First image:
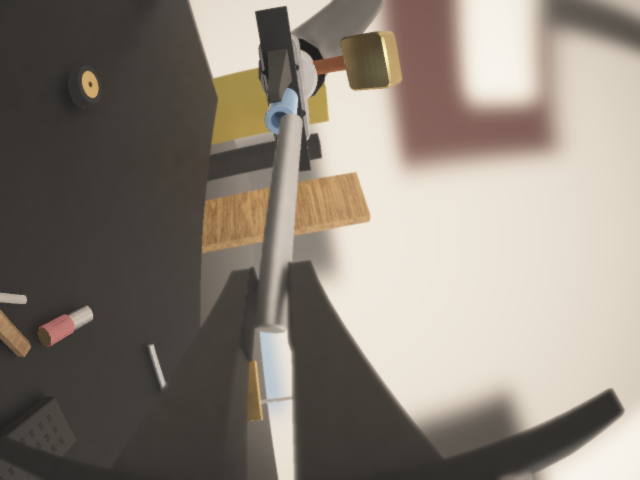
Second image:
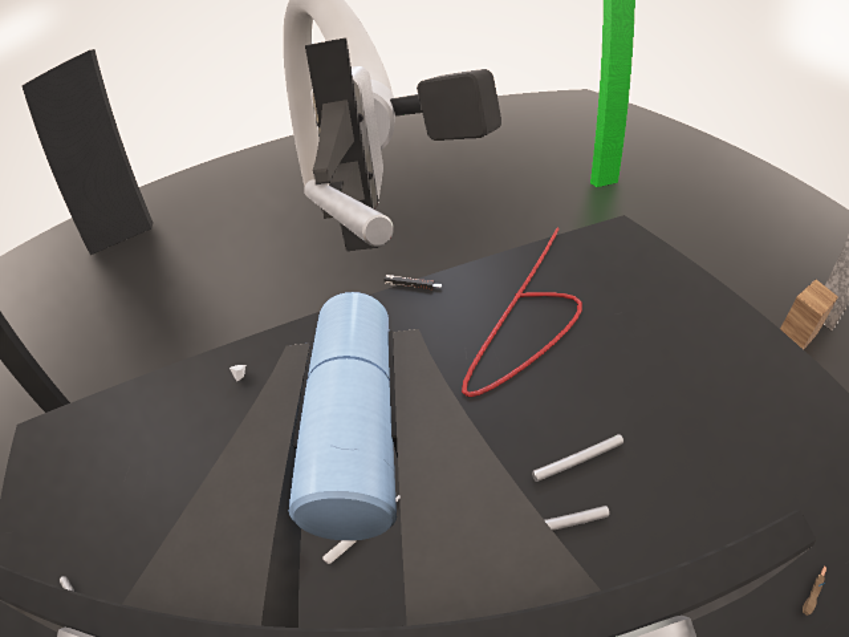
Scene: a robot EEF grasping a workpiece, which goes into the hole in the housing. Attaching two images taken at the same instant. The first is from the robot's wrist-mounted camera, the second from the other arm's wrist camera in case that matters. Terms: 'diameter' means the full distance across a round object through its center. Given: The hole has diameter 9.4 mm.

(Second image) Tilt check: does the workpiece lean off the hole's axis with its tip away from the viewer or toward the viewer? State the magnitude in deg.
toward, 12°
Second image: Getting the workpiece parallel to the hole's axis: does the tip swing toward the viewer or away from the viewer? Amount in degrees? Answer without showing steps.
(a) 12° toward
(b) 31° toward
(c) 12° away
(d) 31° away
c
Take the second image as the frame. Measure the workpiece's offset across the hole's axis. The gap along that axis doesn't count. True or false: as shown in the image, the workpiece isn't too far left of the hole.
True
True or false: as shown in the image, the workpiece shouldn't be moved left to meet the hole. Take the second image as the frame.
False
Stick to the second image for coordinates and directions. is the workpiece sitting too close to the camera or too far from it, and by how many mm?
too close to the camera, 9.1 mm
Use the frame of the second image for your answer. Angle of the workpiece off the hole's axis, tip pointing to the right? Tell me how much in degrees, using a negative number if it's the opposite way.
21
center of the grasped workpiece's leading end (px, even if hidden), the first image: (291, 121)
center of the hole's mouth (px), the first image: (280, 120)
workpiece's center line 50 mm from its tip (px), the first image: (279, 226)
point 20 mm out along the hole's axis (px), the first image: (277, 132)
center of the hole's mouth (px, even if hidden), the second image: (353, 320)
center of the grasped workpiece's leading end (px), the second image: (378, 231)
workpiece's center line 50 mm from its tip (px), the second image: (332, 200)
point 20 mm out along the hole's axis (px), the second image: (357, 275)
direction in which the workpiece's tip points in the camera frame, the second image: [0.45, 0.41, -0.79]
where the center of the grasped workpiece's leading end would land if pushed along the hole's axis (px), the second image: (378, 287)
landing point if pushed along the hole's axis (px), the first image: (293, 105)
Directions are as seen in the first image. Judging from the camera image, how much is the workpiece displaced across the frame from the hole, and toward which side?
5.1 mm toward the right
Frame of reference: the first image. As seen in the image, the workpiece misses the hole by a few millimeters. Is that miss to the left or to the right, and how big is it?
To the right, 5.1 mm
